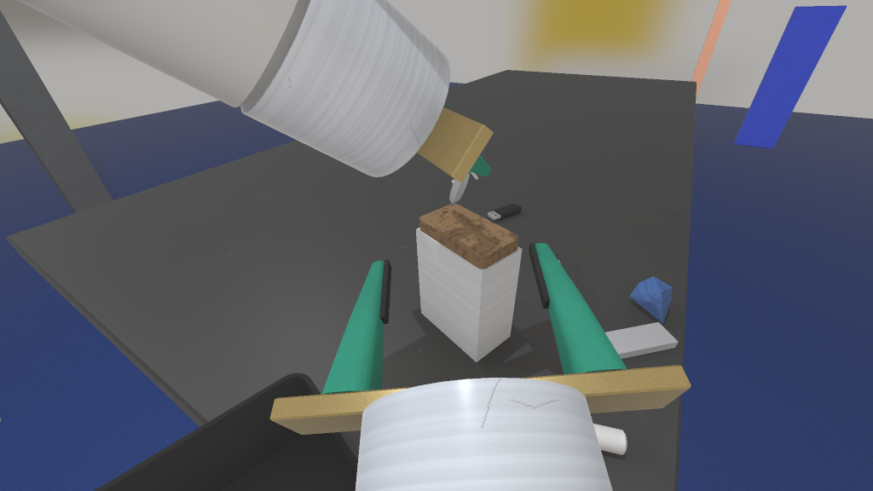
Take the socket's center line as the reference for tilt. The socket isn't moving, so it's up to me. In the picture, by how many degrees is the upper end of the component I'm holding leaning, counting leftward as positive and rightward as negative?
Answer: -9°

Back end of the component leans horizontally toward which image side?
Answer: Right

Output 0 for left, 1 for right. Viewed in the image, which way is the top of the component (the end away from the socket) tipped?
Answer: 1

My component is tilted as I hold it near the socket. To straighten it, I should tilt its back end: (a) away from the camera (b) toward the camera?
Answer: a

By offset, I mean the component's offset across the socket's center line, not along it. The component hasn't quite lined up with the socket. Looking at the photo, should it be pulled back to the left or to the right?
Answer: It should be pulled back to the left.
